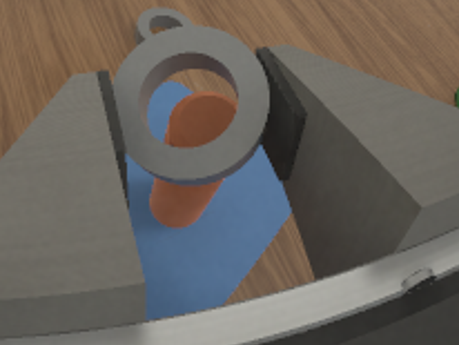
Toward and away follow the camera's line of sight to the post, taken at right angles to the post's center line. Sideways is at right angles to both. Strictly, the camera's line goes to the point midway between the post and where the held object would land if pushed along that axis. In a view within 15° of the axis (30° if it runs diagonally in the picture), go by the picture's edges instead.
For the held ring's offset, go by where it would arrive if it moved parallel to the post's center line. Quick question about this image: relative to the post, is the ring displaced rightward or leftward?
It's displaced leftward.
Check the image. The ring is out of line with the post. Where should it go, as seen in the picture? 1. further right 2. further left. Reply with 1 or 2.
1
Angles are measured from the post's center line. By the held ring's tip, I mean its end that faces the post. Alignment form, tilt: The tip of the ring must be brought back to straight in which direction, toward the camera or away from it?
The tip must be brought back 13° toward the camera.
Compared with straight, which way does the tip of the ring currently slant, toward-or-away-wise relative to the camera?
Away from the camera
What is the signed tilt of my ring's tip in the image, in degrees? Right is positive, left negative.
10°
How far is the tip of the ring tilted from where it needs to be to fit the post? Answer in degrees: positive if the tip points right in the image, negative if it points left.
+10°
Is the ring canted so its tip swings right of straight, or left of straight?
Right
